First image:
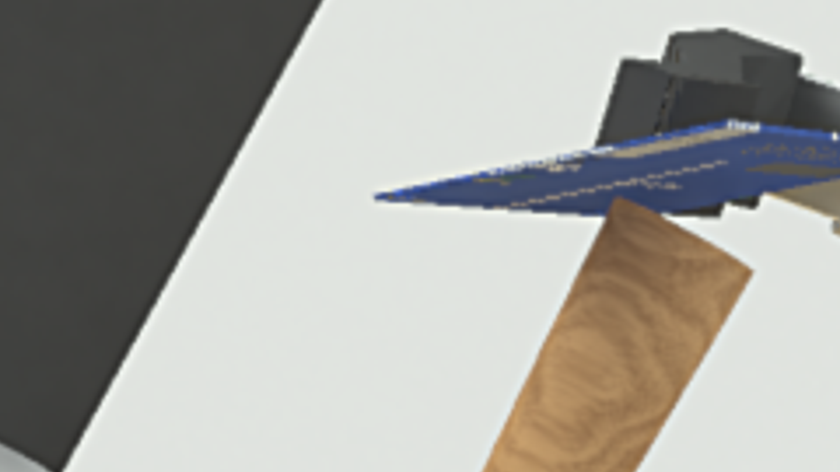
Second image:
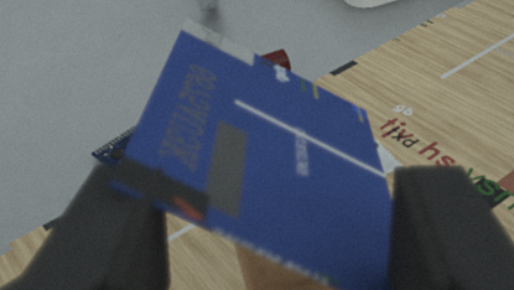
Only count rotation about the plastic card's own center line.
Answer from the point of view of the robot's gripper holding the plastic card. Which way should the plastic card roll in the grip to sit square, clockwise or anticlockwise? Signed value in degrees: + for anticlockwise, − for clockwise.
29

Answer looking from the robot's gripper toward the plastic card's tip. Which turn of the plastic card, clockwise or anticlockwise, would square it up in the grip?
anticlockwise

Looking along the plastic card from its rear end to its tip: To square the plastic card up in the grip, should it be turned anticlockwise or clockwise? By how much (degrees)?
29° anticlockwise

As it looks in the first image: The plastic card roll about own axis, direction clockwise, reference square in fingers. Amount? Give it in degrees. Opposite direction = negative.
-29
